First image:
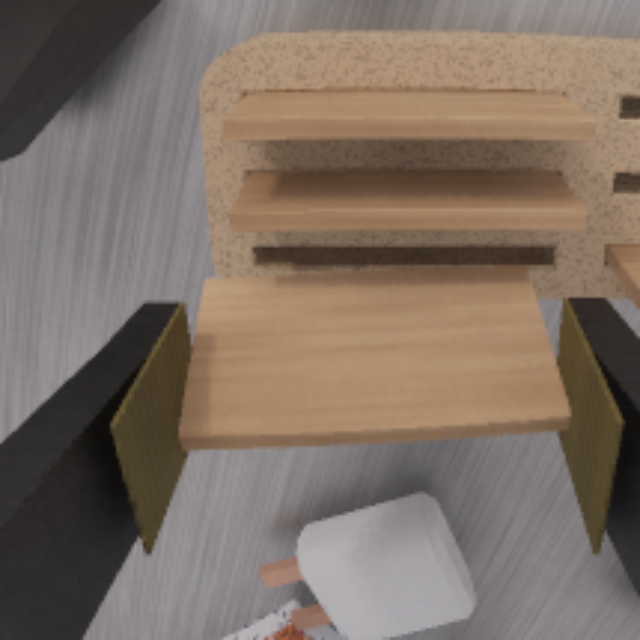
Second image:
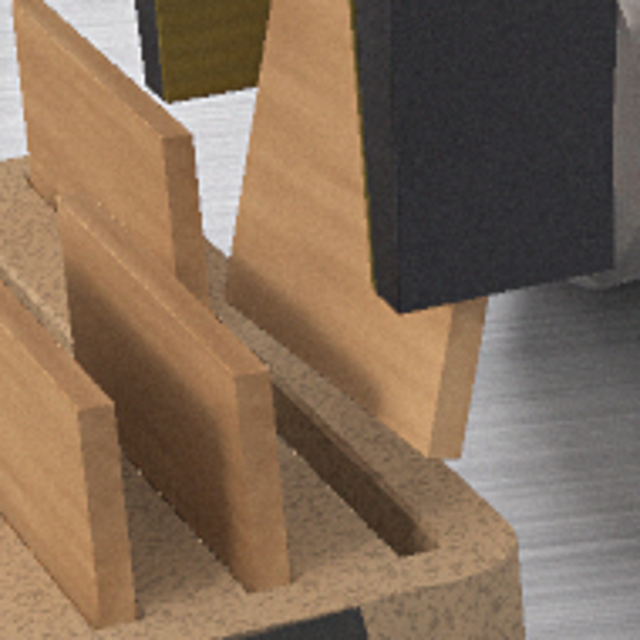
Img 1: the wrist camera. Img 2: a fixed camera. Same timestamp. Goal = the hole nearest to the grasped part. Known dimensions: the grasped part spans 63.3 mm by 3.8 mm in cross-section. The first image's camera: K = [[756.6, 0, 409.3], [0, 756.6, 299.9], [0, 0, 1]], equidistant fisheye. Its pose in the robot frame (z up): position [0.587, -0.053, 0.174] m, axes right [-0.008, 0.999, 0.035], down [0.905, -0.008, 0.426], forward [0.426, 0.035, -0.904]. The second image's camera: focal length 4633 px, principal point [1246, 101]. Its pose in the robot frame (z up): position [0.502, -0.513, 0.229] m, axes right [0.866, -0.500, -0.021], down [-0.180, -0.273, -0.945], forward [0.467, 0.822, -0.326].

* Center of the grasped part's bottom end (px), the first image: [365, 278]
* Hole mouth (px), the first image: [404, 256]
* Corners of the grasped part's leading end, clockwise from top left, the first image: [205, 278], [525, 263], [523, 278], [208, 292]
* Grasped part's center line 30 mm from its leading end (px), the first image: [373, 391]
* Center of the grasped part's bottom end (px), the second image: [335, 376]
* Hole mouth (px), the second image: [321, 448]
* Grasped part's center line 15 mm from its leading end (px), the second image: [358, 243]
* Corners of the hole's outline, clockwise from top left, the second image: [210, 360], [248, 352], [443, 545], [402, 555]
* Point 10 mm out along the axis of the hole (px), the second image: [313, 365]
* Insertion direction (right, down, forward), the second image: [0.02, 0.95, 0.33]
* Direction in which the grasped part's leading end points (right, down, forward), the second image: [-0.19, 0.97, 0.14]
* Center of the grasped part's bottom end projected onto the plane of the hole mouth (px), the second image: [344, 473]
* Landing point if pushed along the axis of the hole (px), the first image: [366, 256]
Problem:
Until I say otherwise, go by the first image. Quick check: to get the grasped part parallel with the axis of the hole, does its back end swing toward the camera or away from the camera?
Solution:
Toward
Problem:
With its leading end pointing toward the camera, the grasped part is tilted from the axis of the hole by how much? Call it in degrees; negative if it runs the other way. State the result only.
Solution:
+16
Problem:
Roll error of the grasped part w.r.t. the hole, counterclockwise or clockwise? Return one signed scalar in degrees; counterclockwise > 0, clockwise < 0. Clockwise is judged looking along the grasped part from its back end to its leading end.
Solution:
+1
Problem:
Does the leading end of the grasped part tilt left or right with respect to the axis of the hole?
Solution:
Left
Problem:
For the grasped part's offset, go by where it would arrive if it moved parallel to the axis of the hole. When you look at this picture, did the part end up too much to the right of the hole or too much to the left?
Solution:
left
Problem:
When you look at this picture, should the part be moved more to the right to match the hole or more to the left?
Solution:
right
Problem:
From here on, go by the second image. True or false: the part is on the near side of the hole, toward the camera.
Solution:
True
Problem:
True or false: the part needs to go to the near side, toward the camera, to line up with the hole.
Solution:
False
